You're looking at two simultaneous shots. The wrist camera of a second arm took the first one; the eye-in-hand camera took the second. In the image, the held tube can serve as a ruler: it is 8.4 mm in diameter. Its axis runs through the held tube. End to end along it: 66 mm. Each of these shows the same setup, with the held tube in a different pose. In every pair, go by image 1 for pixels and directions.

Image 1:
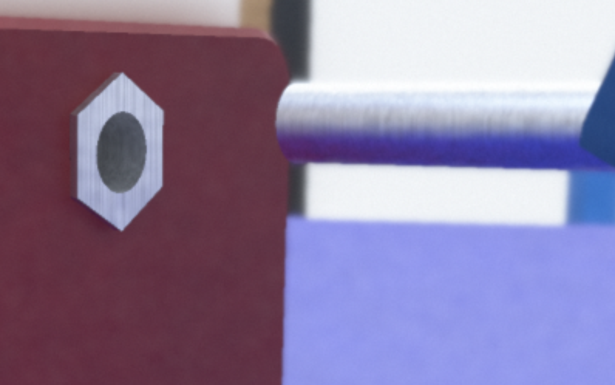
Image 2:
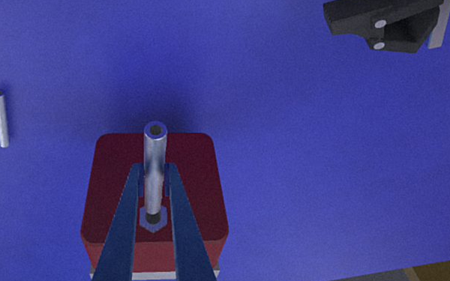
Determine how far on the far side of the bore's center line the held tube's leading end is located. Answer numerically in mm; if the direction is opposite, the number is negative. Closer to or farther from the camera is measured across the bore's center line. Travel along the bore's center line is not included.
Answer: 0
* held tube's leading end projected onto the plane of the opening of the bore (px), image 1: (124, 111)
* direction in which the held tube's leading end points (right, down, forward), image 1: [-0.88, -0.06, 0.47]

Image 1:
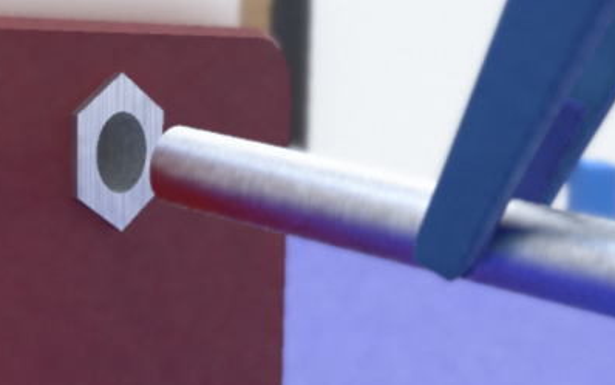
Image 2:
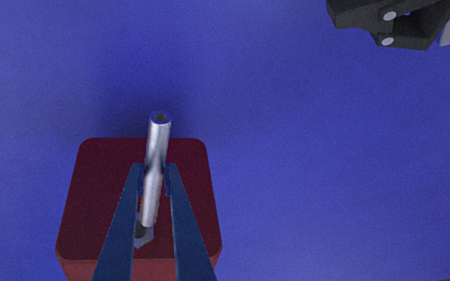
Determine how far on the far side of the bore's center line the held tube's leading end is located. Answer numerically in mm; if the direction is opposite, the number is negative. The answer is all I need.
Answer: -5
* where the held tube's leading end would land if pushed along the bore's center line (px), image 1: (94, 158)
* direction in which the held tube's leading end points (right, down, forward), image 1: [-0.85, -0.22, 0.48]

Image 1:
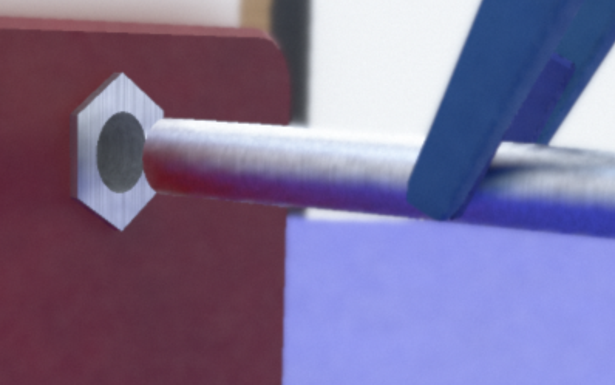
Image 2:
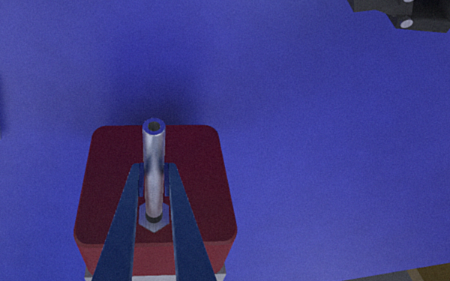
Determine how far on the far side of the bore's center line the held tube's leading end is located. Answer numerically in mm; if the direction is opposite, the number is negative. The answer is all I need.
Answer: 0
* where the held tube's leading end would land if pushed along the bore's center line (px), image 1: (122, 152)
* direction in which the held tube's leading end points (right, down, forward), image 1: [-0.89, -0.11, 0.44]

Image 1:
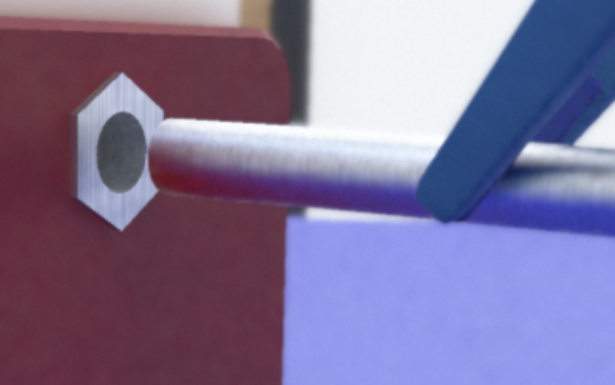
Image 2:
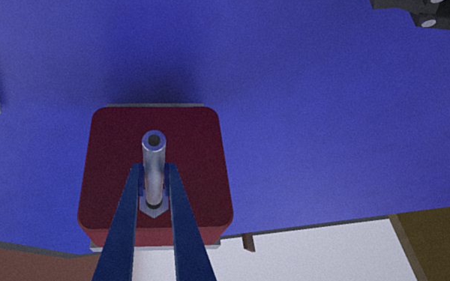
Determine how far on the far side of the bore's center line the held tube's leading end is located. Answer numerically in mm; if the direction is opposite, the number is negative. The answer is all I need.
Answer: 0
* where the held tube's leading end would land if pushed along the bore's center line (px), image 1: (122, 152)
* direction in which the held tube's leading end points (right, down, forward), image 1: [-0.89, -0.10, 0.44]

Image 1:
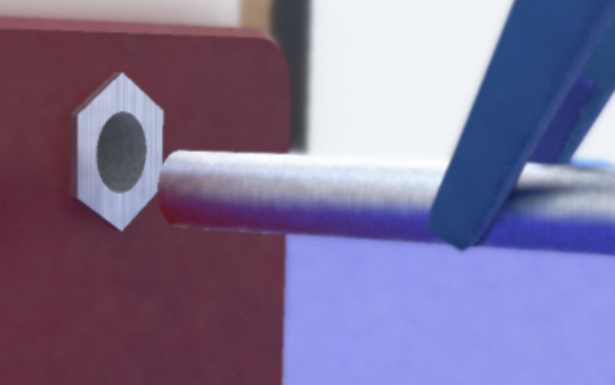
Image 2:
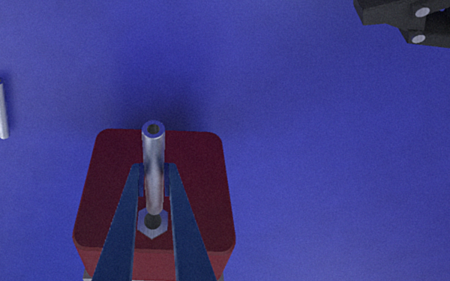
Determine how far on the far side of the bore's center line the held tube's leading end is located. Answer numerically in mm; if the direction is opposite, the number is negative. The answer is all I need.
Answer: 0
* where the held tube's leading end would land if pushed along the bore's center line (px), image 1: (117, 183)
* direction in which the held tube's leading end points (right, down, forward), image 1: [-0.89, -0.07, 0.44]

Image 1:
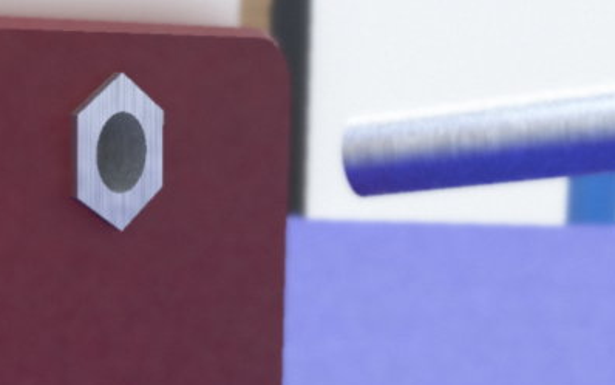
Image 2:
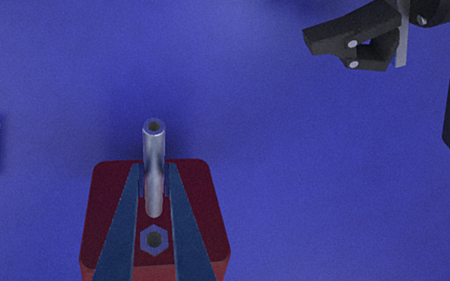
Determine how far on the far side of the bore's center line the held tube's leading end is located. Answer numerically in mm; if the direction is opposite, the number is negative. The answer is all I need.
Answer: 1
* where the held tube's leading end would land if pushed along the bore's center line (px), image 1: (127, 138)
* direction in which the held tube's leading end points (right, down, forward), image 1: [-0.90, 0.07, 0.43]
